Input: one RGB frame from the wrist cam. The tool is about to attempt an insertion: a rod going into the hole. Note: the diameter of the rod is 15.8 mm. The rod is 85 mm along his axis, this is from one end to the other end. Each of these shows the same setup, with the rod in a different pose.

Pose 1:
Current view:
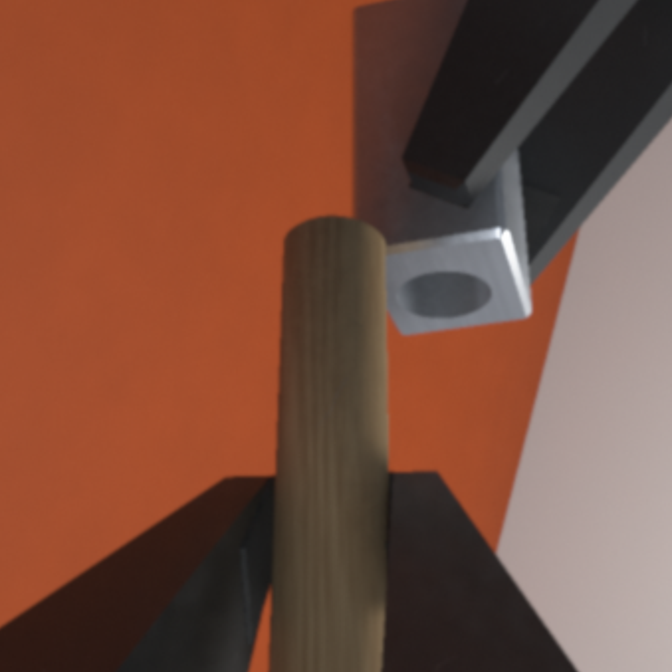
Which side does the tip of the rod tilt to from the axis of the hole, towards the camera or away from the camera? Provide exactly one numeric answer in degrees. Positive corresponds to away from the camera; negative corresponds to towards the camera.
0
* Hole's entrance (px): (444,296)
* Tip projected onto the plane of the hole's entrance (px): (334,219)
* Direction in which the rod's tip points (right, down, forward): [-0.04, -0.92, 0.39]

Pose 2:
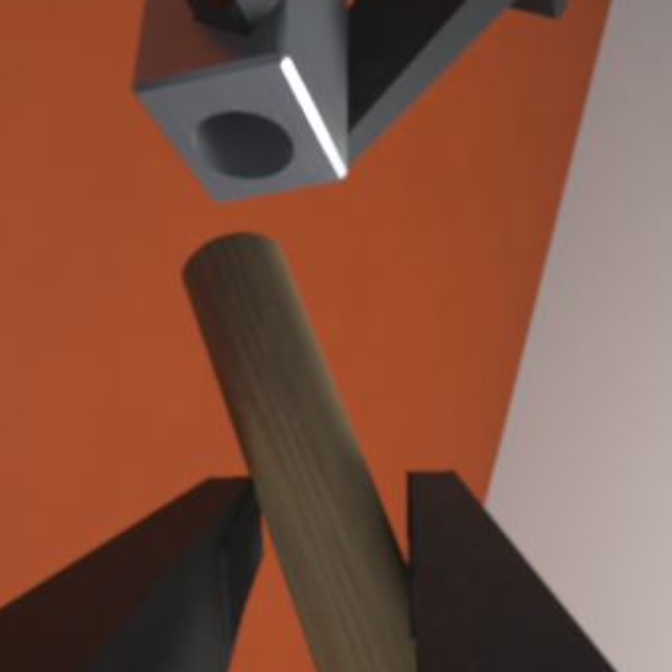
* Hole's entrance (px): (243,146)
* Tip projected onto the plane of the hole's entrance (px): (241,121)
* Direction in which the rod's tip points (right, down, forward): [-0.38, -0.84, 0.39]

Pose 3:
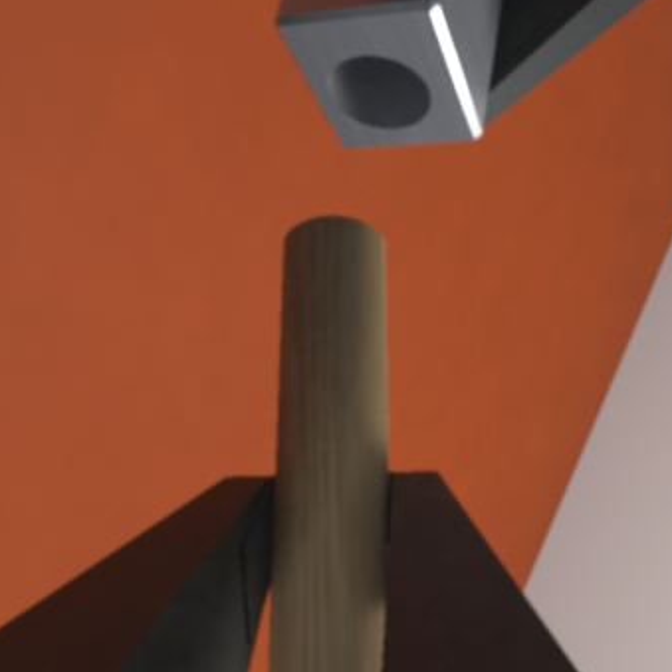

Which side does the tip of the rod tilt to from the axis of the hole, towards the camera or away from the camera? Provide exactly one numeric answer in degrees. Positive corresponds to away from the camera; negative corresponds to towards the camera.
2
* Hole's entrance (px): (379,94)
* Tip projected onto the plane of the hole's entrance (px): (366,92)
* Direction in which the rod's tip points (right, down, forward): [-0.04, -0.92, 0.39]

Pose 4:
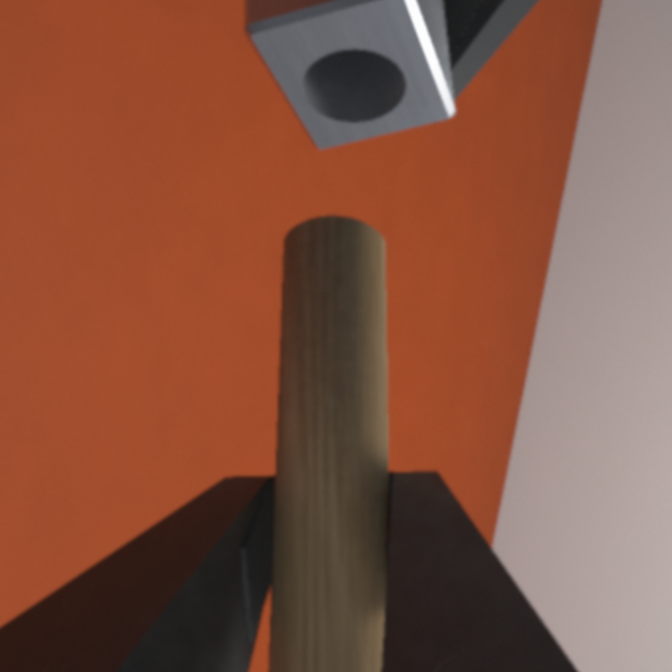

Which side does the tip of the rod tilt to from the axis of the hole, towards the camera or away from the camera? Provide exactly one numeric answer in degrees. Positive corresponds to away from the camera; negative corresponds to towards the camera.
0
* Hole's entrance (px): (354,87)
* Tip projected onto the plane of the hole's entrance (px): (328,89)
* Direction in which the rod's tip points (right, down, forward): [-0.04, -0.92, 0.39]

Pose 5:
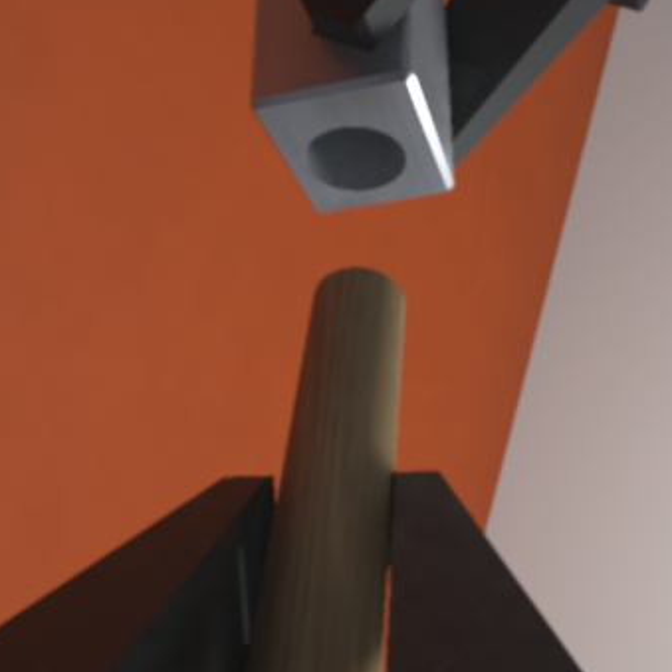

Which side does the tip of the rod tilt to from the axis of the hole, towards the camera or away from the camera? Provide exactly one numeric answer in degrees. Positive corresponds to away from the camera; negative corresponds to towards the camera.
22
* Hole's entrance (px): (355,160)
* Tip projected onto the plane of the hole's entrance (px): (359,191)
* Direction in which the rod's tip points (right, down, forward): [0.02, -0.71, 0.71]

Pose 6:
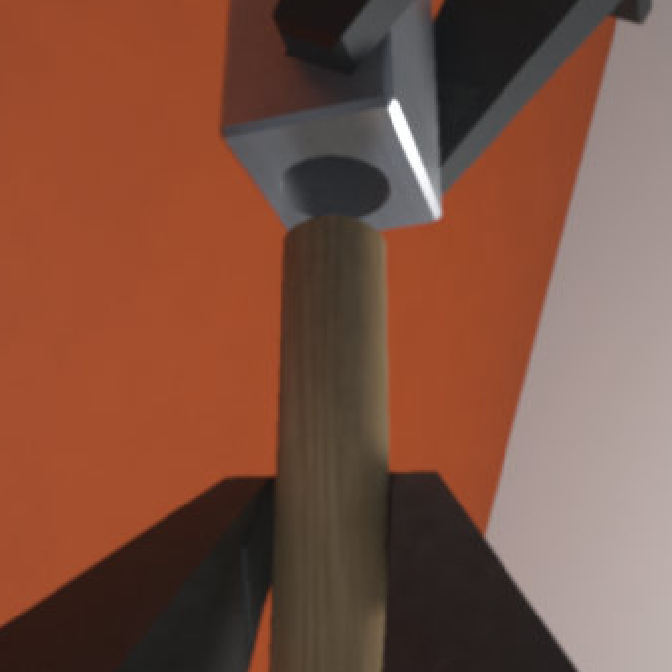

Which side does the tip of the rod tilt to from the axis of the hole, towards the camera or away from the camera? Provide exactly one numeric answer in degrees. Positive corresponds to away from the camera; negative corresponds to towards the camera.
0
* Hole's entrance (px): (335,189)
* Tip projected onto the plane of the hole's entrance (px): (335,189)
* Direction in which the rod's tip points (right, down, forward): [-0.04, -0.92, 0.39]

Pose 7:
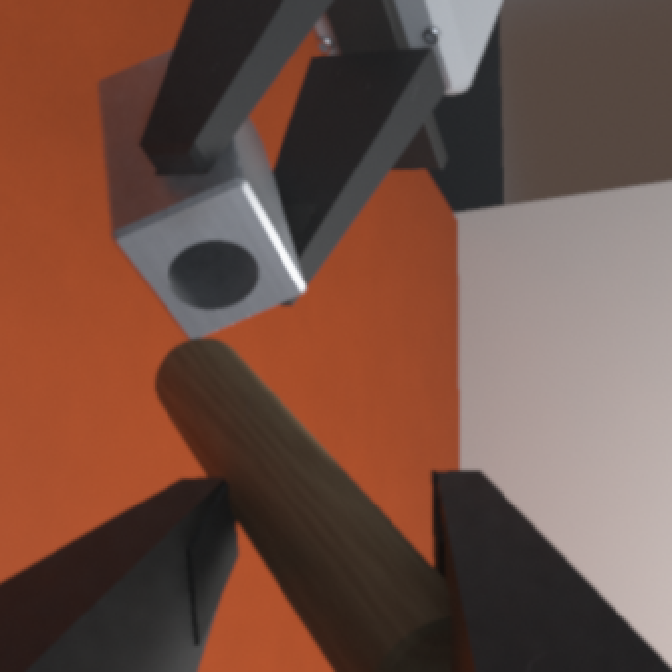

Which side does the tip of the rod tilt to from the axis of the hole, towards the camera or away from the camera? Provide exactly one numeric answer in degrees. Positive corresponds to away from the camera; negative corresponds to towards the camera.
20
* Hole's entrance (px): (214,276)
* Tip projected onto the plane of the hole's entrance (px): (182,279)
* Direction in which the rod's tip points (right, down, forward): [-0.49, -0.39, 0.78]

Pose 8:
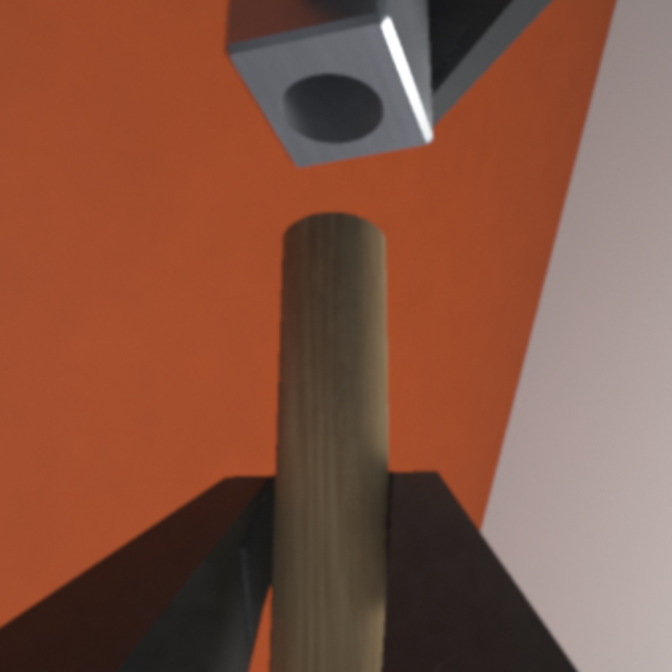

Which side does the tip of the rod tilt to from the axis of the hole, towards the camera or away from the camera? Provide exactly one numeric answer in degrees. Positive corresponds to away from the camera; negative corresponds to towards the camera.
-2
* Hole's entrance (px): (332,110)
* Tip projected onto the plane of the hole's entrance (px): (335,92)
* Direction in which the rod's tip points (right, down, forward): [-0.03, -0.93, 0.36]
